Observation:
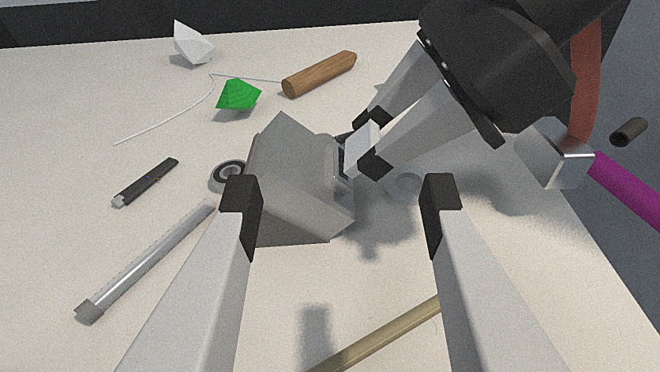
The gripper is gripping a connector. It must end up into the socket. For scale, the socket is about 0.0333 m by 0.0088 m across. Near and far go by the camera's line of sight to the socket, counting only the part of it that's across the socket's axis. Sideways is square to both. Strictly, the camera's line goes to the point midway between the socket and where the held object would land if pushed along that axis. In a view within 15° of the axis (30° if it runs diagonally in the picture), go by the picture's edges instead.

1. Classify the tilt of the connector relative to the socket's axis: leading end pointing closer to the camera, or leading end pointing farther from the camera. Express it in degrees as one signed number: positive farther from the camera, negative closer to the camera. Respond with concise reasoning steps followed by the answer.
If it were straight, the connector would be seen about 63° from end-on
It's seen about 58° from end-on
Its back end leans 63 - 58 = 5° closer to the camera, so its leading end points farther from the camera
=> 5
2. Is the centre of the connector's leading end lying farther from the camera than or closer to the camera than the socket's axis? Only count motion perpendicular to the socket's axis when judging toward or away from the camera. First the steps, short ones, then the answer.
Leading end at x=348, y=158, socket at x=343, y=163
Gap along the axis ≈ 10.7 mm
Pushed straight in, it lands at x=338, y=167
Its miss has a component of 6.3 px closer to the camera
Scale that way ≈ 0.65 px/mm
Offset = 6.3 / 0.65 = 9.7 mm
=> closer
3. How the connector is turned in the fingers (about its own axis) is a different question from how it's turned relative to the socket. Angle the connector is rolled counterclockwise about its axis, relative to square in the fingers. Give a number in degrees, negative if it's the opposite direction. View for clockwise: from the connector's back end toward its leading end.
0
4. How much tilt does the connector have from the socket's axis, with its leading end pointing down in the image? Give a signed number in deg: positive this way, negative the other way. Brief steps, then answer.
Leading end at x=348, y=158
20 mm back along its center line: x=368, y=143
If it were straight, that would be at x=368, y=141
The difference has a component of 1.6 px down in the image
At about 1.49 px/mm, that's 1.6 / 1.49 = 1.1 mm
Its back end leans asin(1.1 / 20) = 3° that way, so its leading end points up in the image
=> -3
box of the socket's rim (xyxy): [338, 146, 348, 181]
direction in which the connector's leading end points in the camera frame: [-0.68, 0.49, 0.55]
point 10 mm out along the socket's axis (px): x=352, y=155
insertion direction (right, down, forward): [-0.68, 0.56, 0.48]
